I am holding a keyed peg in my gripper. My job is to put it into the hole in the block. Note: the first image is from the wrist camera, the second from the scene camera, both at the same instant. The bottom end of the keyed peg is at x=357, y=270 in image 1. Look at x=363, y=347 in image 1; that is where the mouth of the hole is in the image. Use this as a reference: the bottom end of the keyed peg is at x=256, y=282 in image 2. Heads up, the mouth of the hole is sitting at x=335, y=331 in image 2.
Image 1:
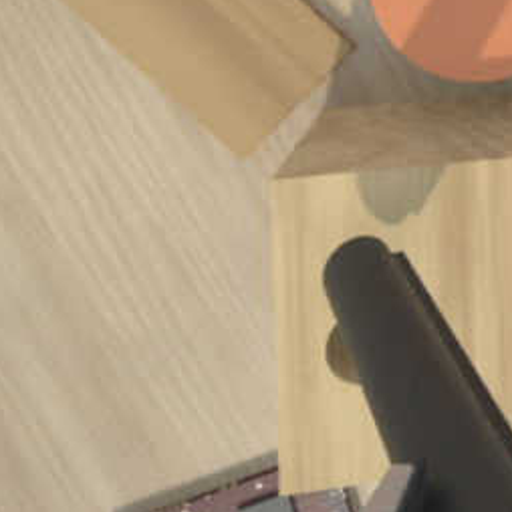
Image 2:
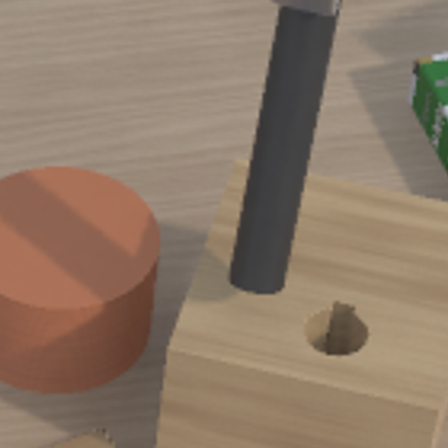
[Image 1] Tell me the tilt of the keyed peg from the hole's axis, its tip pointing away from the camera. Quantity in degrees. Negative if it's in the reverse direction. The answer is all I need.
8
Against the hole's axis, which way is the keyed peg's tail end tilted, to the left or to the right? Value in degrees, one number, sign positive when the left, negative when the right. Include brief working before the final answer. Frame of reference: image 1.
Tip at x=357, y=270
50 mm back along its center line: x=446, y=456
If it were straight, that would be at x=265, y=509
The difference has a component of 157.0 px to the right
At about 9.28 px/mm, that's 157.0 / 9.28 = 16.9 mm
Its tail end leans asin(16.9 / 50) = 20° that way, so its tip points to the left
=> -20
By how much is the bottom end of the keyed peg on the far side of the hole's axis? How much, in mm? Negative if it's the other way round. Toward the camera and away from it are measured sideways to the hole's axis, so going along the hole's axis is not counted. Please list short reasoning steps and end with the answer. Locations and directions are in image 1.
Image 1: tip at x=357, y=270, hole at x=363, y=347
Image 2: tip at x=256, y=282, hole at x=335, y=331
Let g be the gap along the axis, d the offset away from image 1's camera, and s the offset to the right in image 1
s ≈ -5.0 mm
In image 1 it looks -10.0 mm out along the axis: 0.51 g + 0.86 d + 0.02 s = -10.0
In image 2 it looks 7.0 mm out along the axis: 0.7 g - 0.31 d + 0.65 s = 7.0
Solving: g = 7.6 mm, d = -16.0 mm
=> -16.0
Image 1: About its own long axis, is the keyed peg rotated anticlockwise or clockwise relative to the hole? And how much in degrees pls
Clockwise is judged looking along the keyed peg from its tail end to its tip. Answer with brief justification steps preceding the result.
Across its tip, its midline runs from x=316, y=280 to x=397, y=260
Matched to the hole, that would run from x=316, y=281 to x=397, y=259
So it's rolled about 2° clockwise
=> clockwise, 2 degrees
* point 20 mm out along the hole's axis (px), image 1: x=338, y=427
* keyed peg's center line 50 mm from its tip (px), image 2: x=304, y=32
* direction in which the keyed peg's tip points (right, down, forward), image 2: [-0.08, 0.82, 0.56]
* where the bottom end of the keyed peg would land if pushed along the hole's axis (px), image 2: x=252, y=309
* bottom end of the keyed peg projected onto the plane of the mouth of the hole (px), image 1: x=366, y=247
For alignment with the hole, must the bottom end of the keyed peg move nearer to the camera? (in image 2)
yes
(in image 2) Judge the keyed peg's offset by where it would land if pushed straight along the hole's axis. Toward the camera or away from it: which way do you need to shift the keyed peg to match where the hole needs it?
Toward
